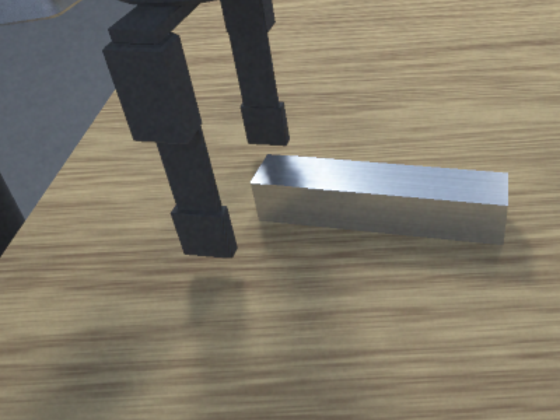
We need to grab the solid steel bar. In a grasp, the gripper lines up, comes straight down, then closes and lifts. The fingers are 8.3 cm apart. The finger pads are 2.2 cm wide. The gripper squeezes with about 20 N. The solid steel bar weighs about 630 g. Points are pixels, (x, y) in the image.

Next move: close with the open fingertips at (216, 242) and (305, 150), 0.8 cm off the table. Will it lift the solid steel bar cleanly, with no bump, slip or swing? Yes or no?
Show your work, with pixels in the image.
Way in: clear.
The fingers overlap it by 1.8 cm from their tips.
Width at the pads: 2.7 cm
Once gripped, the pads press on it about 10° from head-on.
Weight: about 630 g
Center of mass: (379, 197), 6.0 cm horizontally from the middle of where it's gripped
That's more twist than the pads can resist.
Answer: No
